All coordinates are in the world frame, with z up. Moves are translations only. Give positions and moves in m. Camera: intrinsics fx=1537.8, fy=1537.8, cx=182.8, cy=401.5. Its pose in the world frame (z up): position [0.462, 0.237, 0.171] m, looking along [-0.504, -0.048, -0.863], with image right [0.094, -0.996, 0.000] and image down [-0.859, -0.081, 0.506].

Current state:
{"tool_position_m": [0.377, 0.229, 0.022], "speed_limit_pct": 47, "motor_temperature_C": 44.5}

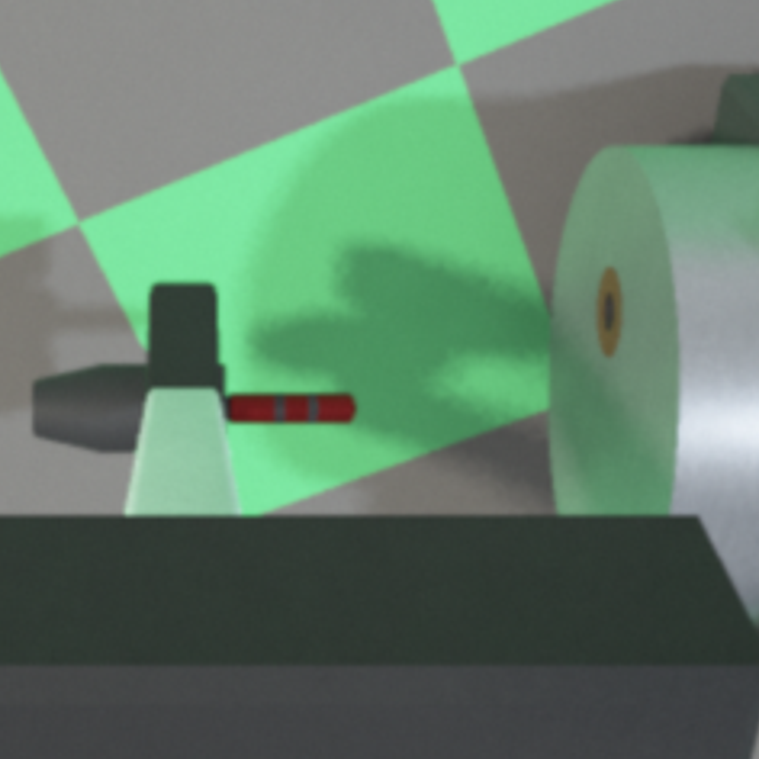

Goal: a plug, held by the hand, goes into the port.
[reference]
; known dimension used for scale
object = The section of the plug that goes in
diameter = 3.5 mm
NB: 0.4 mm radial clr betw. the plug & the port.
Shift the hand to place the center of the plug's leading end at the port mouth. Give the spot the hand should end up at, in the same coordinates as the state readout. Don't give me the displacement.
[0.389, 0.203, 0.018]

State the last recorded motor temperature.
44.5 C

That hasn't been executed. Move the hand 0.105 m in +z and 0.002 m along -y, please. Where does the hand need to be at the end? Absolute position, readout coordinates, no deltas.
[0.377, 0.227, 0.127]
